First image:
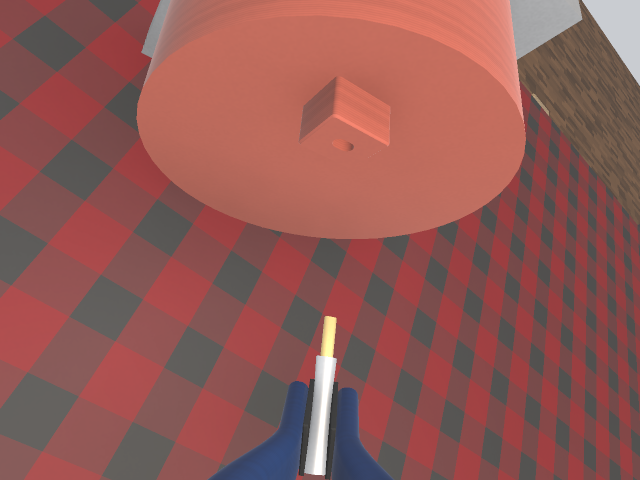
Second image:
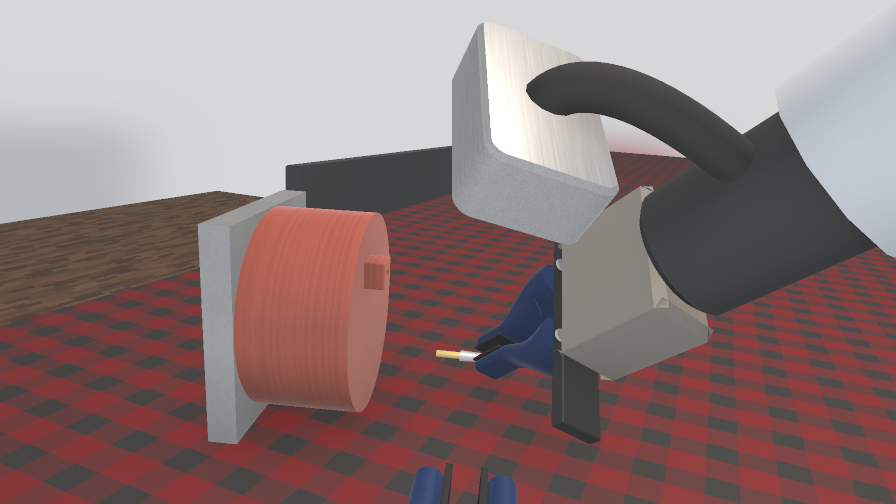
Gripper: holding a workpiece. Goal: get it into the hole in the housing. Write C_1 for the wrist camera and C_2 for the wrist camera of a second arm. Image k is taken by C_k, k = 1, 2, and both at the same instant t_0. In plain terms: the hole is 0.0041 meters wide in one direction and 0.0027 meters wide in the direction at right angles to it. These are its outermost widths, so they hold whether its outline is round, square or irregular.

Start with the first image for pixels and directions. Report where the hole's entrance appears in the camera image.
(343, 145)

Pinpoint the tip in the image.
(330, 317)

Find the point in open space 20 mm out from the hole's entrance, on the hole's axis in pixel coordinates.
(334, 254)

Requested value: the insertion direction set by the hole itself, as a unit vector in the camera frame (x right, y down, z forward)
[0.10, -0.92, 0.38]

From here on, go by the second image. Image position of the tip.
(436, 353)

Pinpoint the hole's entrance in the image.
(387, 272)

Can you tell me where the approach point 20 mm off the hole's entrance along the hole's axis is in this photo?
(438, 276)

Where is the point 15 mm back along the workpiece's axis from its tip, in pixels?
(468, 356)

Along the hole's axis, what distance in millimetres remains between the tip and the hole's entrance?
18.0 mm

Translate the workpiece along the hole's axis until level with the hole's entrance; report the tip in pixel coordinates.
(398, 349)

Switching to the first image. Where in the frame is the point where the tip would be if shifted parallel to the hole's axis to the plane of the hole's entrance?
(335, 258)

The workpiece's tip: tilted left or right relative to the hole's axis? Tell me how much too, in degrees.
right, 1.2°

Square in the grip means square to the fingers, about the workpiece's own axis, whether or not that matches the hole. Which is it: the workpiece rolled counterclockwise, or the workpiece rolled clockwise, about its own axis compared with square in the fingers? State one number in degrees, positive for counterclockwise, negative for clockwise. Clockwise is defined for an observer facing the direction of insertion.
-20.4

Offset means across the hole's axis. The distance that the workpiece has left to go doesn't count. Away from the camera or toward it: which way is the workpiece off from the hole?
away

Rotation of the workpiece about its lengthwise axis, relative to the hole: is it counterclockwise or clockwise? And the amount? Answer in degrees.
counterclockwise, 15.6°

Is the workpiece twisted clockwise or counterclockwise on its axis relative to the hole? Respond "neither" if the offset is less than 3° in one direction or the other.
counterclockwise

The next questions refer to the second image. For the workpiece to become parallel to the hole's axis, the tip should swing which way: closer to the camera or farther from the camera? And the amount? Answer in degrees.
closer, 1.1°
